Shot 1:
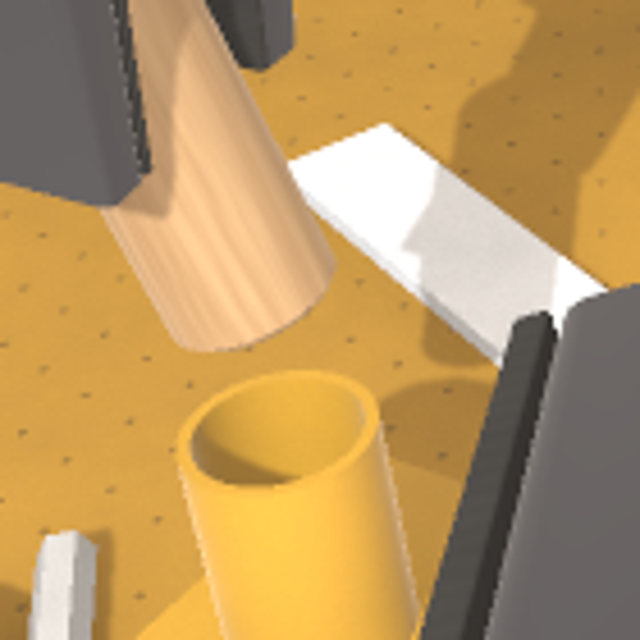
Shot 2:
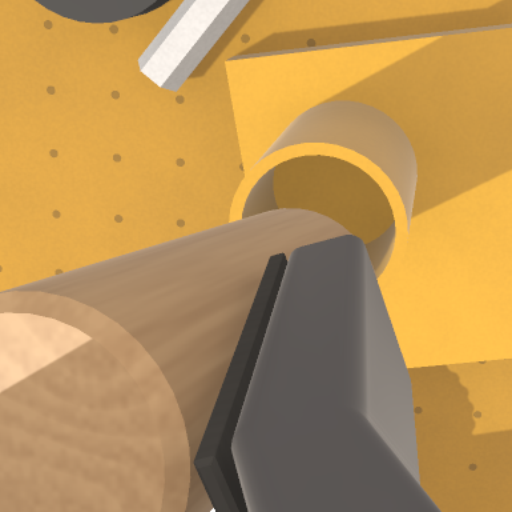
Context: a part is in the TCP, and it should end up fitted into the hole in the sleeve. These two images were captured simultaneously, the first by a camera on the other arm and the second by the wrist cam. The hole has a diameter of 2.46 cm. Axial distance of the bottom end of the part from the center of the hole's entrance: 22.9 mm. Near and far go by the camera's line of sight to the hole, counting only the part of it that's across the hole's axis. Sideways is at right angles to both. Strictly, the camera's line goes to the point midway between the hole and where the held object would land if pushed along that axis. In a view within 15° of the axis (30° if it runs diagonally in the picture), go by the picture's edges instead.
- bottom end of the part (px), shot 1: (256, 301)
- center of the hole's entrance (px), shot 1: (277, 431)
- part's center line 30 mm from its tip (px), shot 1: (159, 121)
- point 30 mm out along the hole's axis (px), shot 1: (237, 255)
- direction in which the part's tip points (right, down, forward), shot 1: [0.29, 0.80, 0.52]
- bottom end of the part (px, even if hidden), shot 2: (296, 295)
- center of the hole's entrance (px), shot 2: (318, 230)
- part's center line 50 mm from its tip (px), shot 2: (104, 411)
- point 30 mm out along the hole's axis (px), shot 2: (284, 303)
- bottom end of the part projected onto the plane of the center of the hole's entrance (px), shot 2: (319, 240)
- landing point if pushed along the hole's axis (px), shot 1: (287, 434)
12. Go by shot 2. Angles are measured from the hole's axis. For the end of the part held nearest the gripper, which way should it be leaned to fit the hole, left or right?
right
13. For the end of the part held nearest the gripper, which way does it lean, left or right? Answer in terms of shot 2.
left
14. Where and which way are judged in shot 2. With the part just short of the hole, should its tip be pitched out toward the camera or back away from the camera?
Out toward the camera
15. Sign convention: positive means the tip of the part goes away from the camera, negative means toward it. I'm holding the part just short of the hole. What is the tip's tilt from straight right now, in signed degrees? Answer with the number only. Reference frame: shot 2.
6
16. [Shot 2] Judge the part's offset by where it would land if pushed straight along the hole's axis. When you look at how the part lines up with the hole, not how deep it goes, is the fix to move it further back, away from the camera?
No
